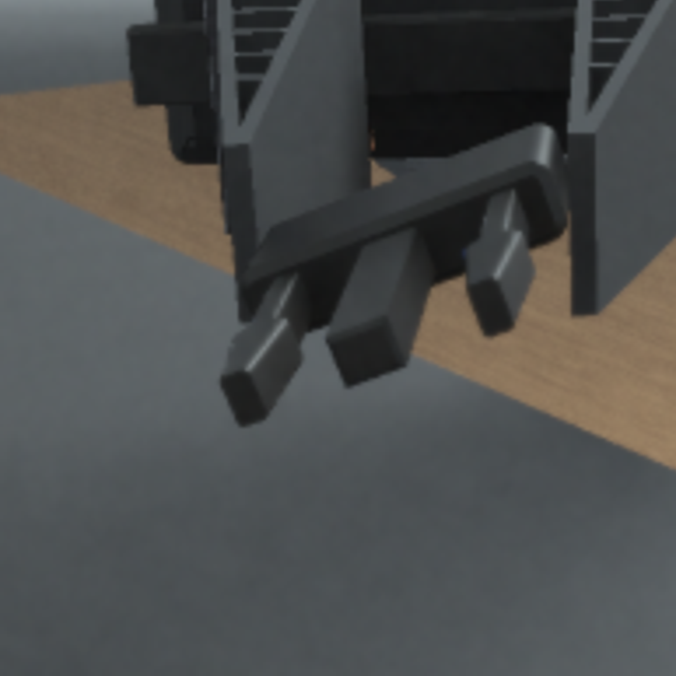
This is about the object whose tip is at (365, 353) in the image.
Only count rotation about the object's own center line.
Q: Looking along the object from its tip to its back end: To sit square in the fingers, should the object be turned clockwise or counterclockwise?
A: clockwise

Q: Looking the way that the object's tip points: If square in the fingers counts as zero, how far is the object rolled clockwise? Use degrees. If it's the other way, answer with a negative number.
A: 19

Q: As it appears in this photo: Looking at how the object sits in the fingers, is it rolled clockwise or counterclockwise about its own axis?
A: counterclockwise
